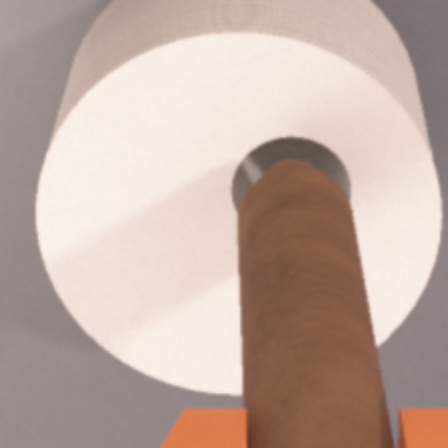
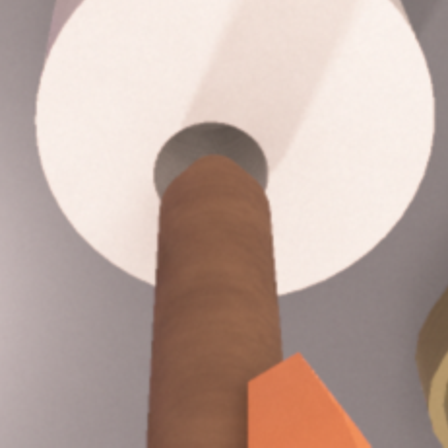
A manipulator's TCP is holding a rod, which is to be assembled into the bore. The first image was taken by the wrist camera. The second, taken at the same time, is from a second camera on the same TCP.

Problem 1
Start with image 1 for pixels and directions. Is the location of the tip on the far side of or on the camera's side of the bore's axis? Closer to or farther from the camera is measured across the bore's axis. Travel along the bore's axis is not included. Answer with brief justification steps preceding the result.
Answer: Image 1: tip at [291, 186], bore at [291, 191]
Image 2: tip at [214, 180], bore at [210, 175]
Let g be the gap along the axis, d the offset away from image 1's camera, and s the offset to the right in image 1
s ≈ 0.1 mm
In image 1 it looks -0.6 mm out along the axis: 0.48 g + 0.88 d = -0.6
In image 2 it looks 0.8 mm out along the axis: 0.46 g - 0.74 d + 0.48 s = 0.8
Solving: g = 0.3 mm, d = -0.8 mm
Answer: camera's side
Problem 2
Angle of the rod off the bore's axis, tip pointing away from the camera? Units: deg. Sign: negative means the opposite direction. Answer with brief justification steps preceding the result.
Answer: If it were straight, the rod would be seen about 28° from end-on
It's seen about 28° from end-on
Its back end leans 28 - 28 = 0°
Answer: 0
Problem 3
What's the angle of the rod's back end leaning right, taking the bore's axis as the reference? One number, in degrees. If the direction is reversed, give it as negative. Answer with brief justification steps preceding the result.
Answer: Tip at [291, 186]
50 mm back along its center line: [314, 404]
If it were straight, that would be at [298, 406]
The difference has a component of 15.9 px right
At about 9.11 px/mm, that's 15.9 / 9.11 = 1.7 mm
Its back end leans asin(1.7 / 50) = 2° that way, so its tip points left
Answer: 2
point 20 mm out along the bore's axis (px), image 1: [293, 266]
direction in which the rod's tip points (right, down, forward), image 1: [-0.03, -0.28, 0.96]
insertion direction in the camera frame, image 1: [0.00, -0.29, 0.96]
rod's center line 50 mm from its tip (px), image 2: [217, 399]
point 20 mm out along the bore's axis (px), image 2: [215, 246]
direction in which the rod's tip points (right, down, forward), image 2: [0.03, -0.31, 0.95]
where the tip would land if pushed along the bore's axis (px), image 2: [214, 179]
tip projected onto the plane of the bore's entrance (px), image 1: [291, 185]
